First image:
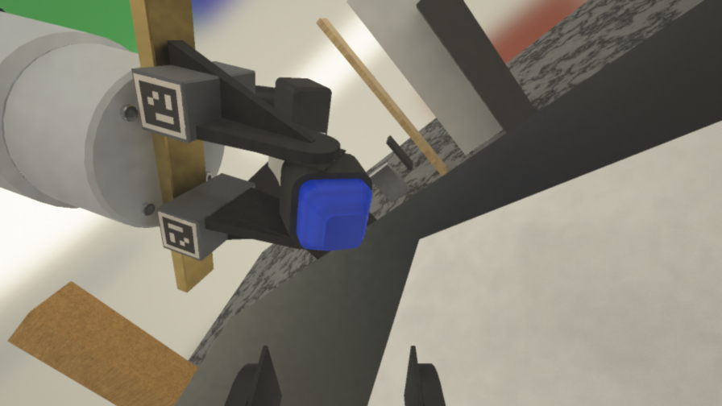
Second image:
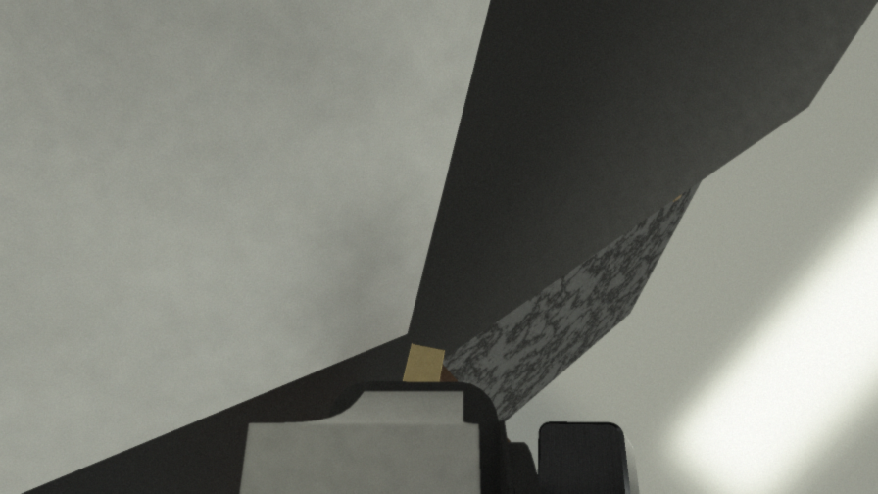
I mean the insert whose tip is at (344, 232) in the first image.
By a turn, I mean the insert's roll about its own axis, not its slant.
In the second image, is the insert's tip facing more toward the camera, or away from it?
Away
